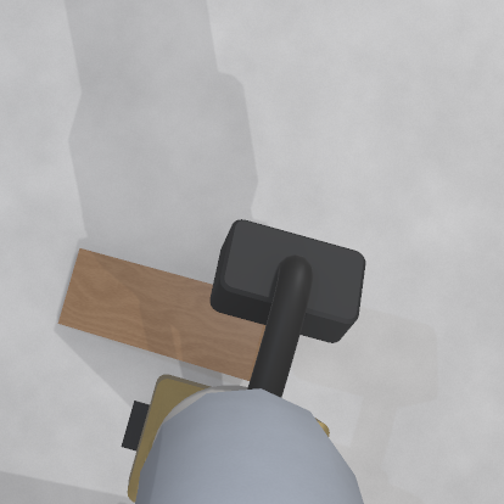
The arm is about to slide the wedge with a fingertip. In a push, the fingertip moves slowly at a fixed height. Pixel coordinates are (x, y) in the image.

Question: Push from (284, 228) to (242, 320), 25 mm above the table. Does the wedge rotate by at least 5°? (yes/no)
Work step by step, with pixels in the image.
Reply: In the image, it goes mostly down.
The center of mass is at (189, 320).
The push's line passes right of the center of mass.
Pushing down, right of the center of mass, turns it clockwise.
Answer: yes
